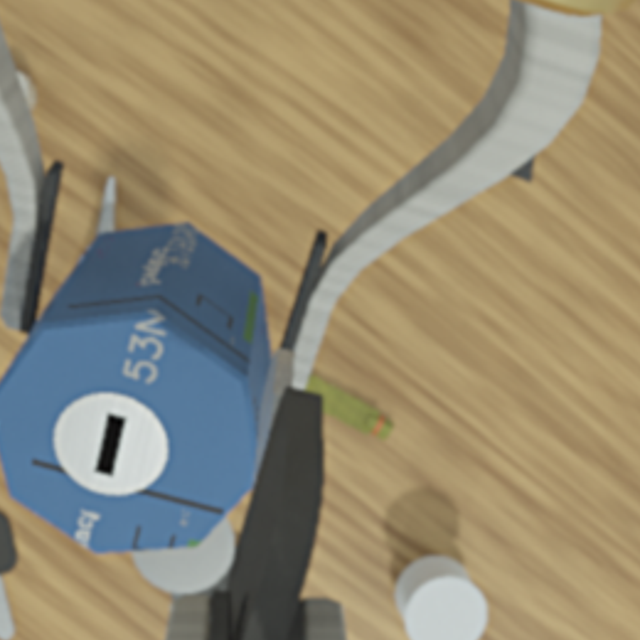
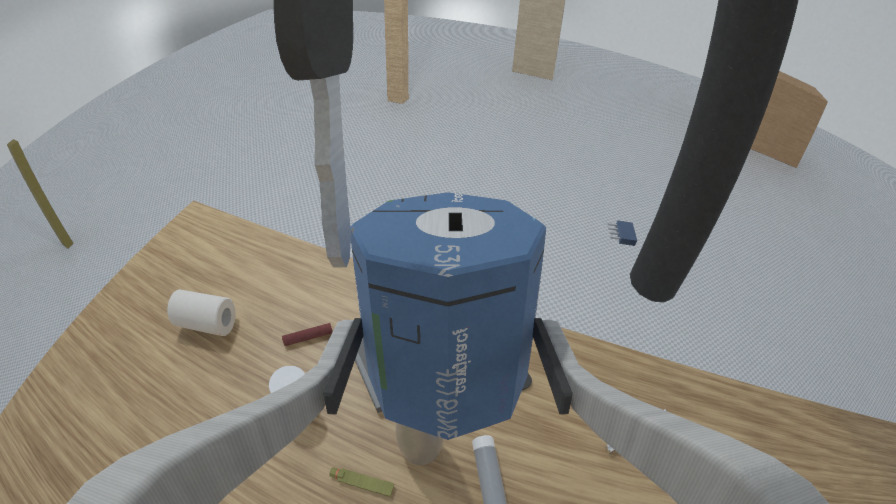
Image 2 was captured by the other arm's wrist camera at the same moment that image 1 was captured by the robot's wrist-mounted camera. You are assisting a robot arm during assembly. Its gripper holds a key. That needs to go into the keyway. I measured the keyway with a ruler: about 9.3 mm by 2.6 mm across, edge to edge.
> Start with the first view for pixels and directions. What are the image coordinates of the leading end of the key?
[279, 366]
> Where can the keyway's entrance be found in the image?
[110, 445]
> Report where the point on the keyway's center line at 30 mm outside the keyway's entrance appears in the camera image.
[62, 582]
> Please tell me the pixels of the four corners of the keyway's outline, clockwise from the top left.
[107, 411], [127, 417], [113, 477], [93, 472]
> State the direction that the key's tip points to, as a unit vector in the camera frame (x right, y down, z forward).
[0.06, -0.44, 0.90]
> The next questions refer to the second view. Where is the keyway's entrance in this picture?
[455, 221]
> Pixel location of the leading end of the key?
[341, 263]
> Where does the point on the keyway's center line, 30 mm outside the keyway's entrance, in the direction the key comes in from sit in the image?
[456, 57]
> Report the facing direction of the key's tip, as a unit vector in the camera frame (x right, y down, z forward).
[0.00, 0.89, 0.45]
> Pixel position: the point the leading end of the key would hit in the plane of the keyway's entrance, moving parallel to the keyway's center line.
[341, 264]
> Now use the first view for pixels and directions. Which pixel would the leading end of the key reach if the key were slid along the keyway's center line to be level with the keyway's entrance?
[279, 365]
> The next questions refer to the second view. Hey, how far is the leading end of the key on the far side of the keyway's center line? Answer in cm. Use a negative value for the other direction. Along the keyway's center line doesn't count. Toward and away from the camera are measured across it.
-1.48
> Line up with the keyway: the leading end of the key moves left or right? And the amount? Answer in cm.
1.96 cm right
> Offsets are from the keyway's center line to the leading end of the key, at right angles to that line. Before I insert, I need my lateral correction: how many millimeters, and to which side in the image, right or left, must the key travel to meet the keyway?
19.6 mm, right
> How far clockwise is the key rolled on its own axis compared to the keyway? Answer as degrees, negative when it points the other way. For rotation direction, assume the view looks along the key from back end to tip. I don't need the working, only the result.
-1
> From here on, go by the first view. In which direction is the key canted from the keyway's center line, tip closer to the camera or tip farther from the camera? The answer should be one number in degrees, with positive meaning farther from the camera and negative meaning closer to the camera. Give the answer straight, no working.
0
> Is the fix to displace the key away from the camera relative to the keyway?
Yes
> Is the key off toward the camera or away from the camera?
toward the camera
